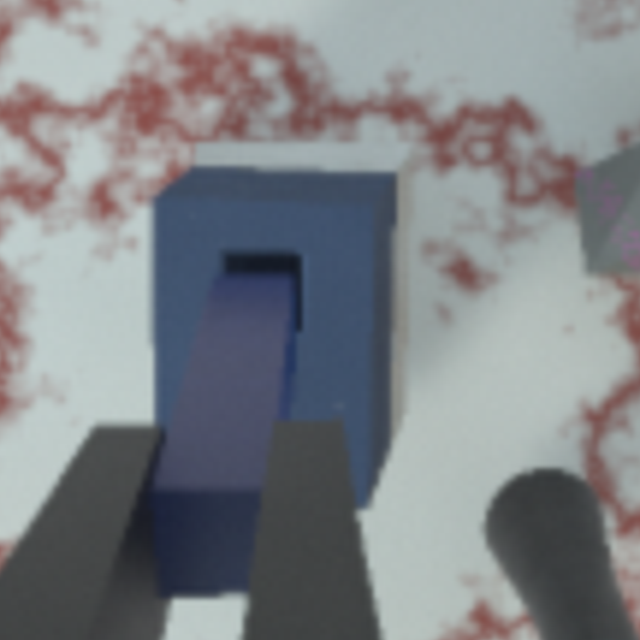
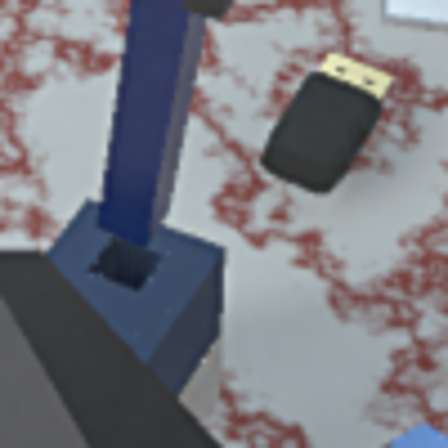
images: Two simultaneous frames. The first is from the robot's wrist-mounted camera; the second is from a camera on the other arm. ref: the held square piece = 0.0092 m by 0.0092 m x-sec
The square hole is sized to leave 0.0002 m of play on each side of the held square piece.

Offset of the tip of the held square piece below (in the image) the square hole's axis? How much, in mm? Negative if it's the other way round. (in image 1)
0

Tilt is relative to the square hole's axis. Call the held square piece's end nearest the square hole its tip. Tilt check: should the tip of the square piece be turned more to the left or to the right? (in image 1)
right

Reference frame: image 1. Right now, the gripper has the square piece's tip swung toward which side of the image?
Left
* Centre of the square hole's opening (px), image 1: (262, 291)
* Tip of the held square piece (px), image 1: (254, 315)
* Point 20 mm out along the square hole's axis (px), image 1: (230, 333)
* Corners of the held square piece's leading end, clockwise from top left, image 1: (212, 276), (294, 274), (296, 353), (216, 355)
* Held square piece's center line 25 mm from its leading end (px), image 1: (243, 377)
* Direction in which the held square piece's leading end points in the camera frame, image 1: [0.00, -0.31, 0.95]
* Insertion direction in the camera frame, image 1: [0.13, -0.30, 0.95]
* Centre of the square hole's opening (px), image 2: (127, 262)
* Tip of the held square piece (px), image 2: (132, 219)
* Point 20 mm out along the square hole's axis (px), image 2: (126, 182)
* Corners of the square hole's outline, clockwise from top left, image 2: (115, 235), (165, 253), (138, 290), (88, 271)
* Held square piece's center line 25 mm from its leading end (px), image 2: (150, 121)
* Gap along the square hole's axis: 11 mm
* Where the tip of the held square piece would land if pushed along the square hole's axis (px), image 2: (132, 264)
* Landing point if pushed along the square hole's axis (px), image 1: (272, 292)
